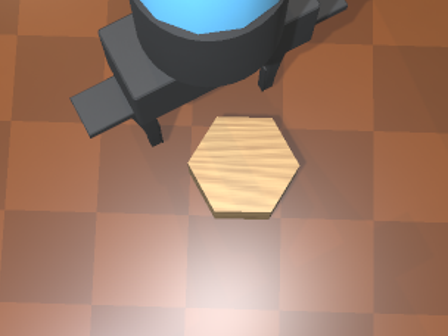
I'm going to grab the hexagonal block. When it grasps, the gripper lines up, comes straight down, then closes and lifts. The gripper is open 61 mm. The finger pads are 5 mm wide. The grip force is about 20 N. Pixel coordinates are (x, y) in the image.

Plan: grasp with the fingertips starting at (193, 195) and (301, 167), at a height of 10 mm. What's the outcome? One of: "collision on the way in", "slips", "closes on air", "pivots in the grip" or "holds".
holds
